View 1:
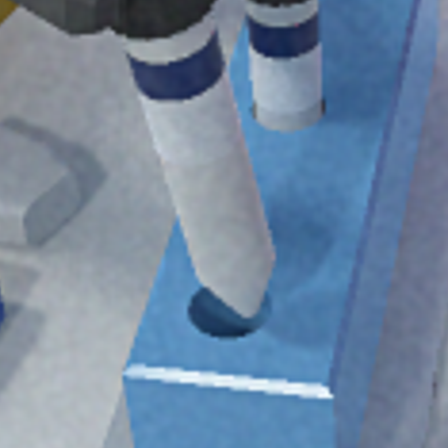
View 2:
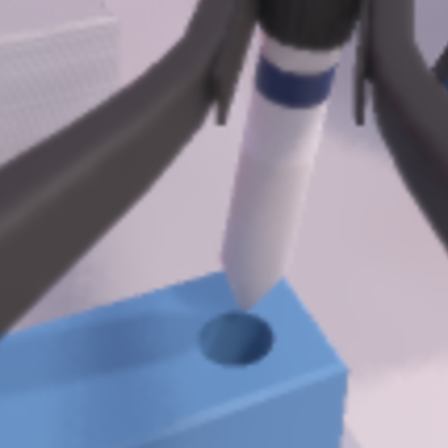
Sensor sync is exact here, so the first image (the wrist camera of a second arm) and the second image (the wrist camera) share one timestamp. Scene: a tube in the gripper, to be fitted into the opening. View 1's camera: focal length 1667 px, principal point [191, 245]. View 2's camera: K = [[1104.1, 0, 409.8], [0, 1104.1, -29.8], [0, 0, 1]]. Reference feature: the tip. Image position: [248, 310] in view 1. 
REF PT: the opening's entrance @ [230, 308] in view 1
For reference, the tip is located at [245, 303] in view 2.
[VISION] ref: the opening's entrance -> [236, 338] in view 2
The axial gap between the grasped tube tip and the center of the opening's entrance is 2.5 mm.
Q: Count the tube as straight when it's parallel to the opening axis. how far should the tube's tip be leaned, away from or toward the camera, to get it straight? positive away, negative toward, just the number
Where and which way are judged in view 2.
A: -4°

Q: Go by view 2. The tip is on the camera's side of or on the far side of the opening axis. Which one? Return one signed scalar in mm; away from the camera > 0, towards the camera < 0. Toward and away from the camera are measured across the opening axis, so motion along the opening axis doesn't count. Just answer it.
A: 4

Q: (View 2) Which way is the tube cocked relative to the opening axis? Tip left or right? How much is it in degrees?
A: left, 7°
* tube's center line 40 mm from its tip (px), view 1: [165, 20]
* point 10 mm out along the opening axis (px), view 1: [223, 241]
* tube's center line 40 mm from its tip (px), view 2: [301, 39]
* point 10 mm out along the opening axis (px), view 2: [239, 275]
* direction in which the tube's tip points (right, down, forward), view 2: [-0.22, 0.86, 0.47]
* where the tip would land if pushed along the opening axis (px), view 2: [244, 318]
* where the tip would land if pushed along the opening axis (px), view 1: [250, 326]
